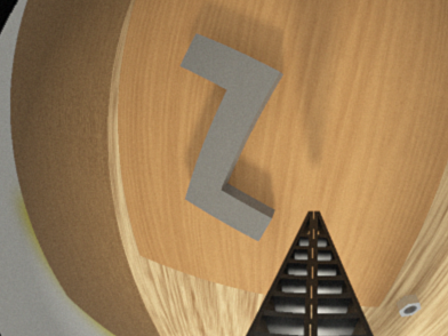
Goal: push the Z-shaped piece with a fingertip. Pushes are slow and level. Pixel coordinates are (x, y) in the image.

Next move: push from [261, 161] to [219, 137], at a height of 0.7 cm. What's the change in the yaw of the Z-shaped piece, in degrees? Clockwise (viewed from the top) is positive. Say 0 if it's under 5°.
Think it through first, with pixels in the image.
In the image, it goes mostly left.
The center of mass is at [226, 140].
The push's line passes through the center of mass.
Pushing left, through the center of mass, slides it with almost no turn.
Answer: 0
